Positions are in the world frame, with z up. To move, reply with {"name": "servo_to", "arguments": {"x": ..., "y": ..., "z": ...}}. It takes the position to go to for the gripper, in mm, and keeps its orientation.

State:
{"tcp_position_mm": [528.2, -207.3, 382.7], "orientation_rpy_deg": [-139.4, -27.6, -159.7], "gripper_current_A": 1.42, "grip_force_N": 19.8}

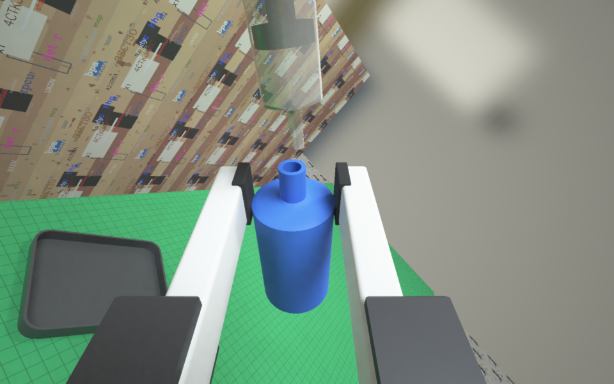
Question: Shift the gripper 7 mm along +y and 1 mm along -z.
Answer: {"name": "servo_to", "arguments": {"x": 528.2, "y": -200.3, "z": 381.7}}
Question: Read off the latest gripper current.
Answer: 1.42 A
